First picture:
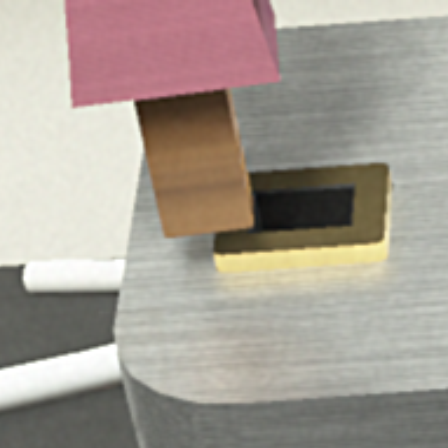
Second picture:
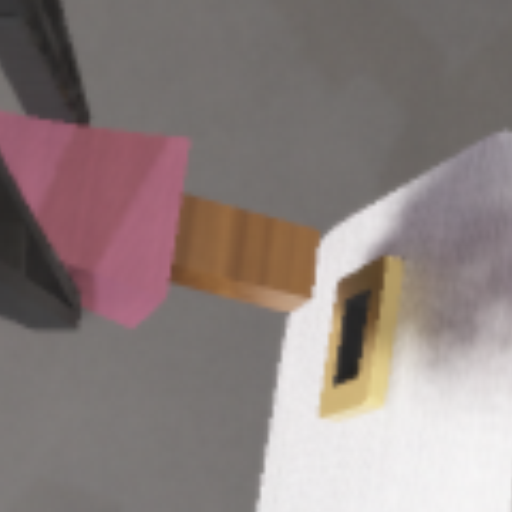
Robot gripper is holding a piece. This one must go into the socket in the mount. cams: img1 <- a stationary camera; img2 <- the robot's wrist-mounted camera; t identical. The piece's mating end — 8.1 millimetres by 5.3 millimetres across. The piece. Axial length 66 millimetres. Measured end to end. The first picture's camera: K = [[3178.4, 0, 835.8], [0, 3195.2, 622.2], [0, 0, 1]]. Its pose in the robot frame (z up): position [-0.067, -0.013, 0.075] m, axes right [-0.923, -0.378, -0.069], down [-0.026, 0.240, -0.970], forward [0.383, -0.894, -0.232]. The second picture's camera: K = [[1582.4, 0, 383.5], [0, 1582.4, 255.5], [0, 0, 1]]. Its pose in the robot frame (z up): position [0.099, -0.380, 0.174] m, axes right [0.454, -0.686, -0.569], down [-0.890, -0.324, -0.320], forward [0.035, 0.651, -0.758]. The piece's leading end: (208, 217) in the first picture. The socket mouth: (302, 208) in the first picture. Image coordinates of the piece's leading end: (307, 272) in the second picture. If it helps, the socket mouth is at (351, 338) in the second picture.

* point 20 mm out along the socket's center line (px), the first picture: (267, 25)
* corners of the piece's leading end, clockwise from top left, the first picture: (166, 207), (249, 195), (251, 227), (167, 238)
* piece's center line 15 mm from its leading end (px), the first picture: (179, 78)
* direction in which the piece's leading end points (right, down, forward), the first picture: [0.04, 0.73, 0.68]
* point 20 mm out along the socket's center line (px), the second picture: (172, 294)
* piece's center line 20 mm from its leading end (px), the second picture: (133, 226)
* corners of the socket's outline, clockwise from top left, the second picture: (345, 302), (370, 290), (358, 375), (333, 385)
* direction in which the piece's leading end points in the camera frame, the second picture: [0.90, 0.24, 0.37]
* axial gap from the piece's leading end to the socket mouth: 3.8 mm
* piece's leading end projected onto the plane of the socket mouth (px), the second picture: (339, 280)
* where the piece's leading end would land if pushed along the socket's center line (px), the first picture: (216, 251)
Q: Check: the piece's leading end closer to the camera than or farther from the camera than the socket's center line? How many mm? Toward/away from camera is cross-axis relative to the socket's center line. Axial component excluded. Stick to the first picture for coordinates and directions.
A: 4.4 mm closer
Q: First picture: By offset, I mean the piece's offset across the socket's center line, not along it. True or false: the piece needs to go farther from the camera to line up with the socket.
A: True
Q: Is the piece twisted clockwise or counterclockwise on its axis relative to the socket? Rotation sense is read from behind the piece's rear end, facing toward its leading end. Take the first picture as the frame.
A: counterclockwise
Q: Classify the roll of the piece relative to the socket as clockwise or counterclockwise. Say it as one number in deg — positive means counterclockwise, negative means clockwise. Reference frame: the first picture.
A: 6
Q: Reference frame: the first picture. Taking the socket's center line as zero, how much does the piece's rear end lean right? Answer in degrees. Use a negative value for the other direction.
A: 0
